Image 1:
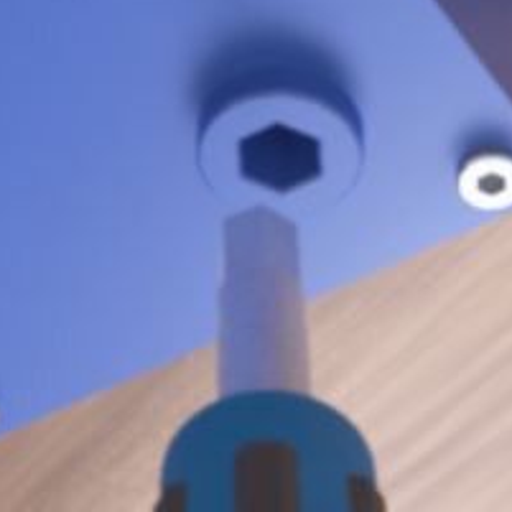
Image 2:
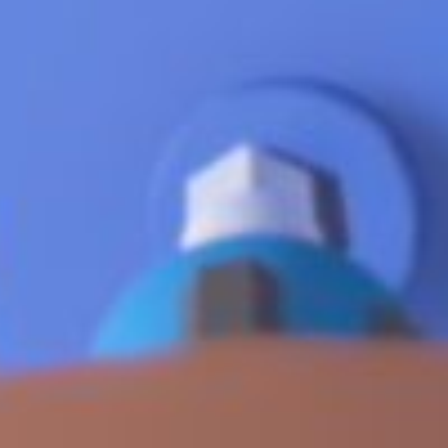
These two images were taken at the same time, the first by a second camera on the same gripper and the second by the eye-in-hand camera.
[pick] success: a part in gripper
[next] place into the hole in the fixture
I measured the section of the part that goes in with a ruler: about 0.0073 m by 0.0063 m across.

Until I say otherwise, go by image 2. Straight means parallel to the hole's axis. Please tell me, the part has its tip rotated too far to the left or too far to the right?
Too far to the left.

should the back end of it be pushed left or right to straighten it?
left

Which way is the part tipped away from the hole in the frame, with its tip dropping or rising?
rising

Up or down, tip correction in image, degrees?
Down 7.5°

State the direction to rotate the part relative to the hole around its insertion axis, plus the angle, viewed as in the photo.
counterclockwise, 7.8°

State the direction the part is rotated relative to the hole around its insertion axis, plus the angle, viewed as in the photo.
clockwise, 7.8°

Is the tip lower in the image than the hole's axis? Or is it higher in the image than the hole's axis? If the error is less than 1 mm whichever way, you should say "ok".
higher

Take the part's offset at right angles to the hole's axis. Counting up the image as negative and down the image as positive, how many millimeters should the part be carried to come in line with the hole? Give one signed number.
+1.8 mm
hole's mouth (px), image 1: (279, 158)
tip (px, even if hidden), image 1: (258, 237)
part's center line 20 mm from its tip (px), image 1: (263, 371)
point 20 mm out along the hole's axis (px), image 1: (274, 320)
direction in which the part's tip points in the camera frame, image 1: [0.02, -0.38, 0.93]
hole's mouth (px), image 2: (282, 223)
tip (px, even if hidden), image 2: (250, 210)
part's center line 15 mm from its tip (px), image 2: (254, 289)
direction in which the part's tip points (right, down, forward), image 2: [-0.05, -0.44, 0.90]
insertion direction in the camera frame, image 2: [0.13, -0.32, 0.94]
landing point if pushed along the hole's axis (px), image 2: (278, 189)
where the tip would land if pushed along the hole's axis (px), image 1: (261, 165)
